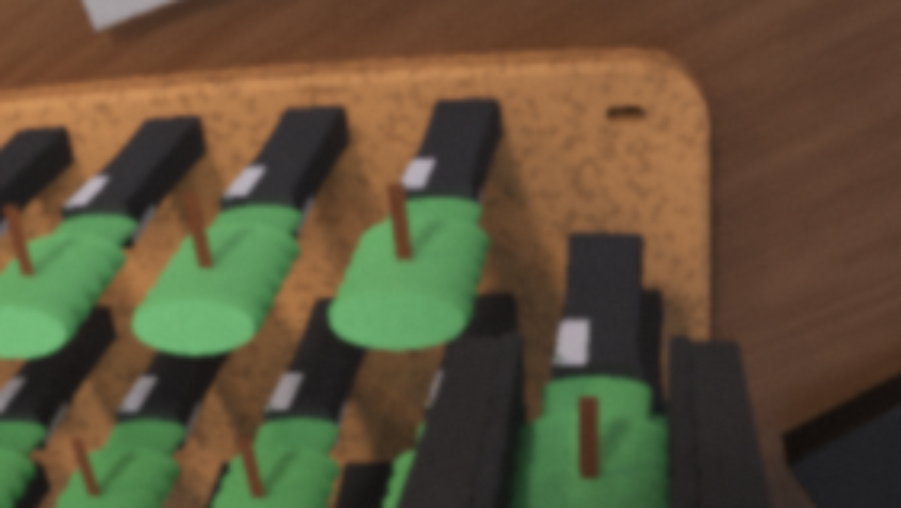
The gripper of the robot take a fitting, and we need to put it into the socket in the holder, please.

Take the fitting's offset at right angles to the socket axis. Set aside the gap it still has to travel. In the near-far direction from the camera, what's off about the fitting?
It's too far from the camera.
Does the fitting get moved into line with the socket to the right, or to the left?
right
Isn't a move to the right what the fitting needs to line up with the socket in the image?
Yes
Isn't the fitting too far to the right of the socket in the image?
No
